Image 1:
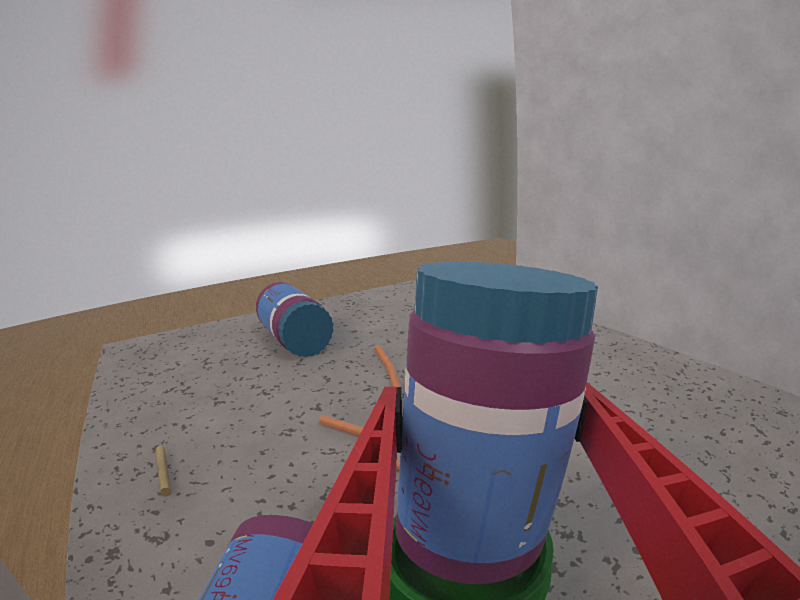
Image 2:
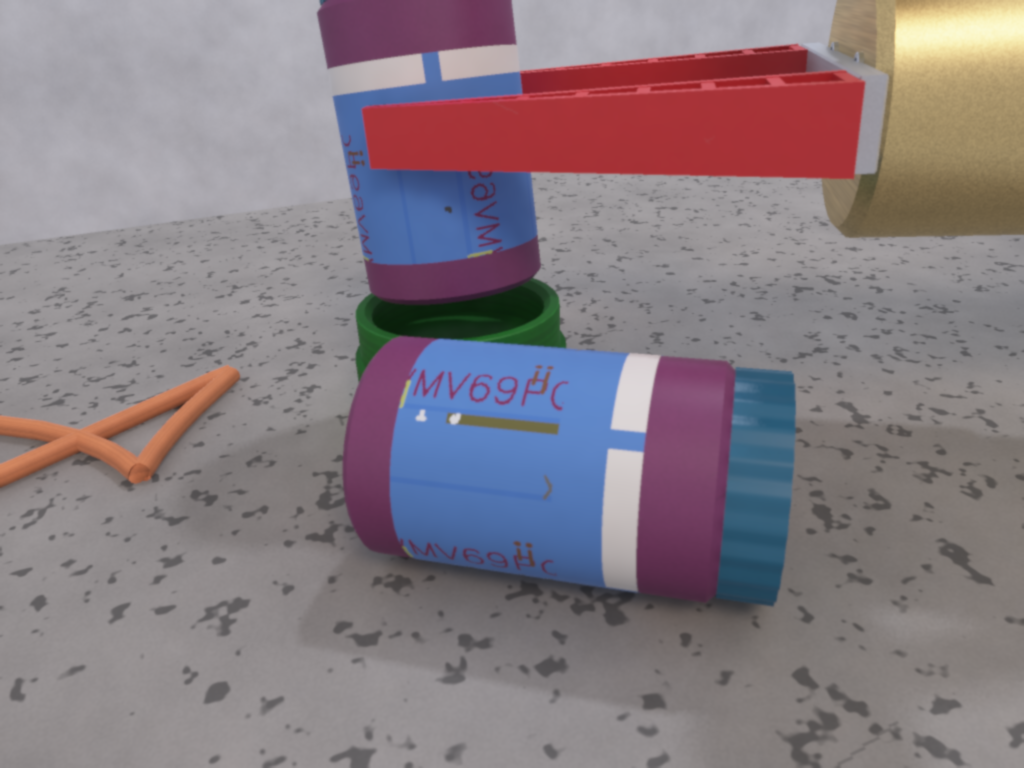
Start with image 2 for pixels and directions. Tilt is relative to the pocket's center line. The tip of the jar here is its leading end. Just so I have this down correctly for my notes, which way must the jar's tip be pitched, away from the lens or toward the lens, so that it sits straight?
Away

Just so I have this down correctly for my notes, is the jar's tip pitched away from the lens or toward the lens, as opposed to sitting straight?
Toward

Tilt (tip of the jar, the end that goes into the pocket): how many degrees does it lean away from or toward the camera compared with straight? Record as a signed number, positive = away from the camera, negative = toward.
-6°

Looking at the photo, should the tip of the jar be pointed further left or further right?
It should be pointed further left.

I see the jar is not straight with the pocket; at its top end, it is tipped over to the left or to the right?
It is tipped to the left.

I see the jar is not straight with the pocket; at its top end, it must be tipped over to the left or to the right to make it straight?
It must be tipped to the right.
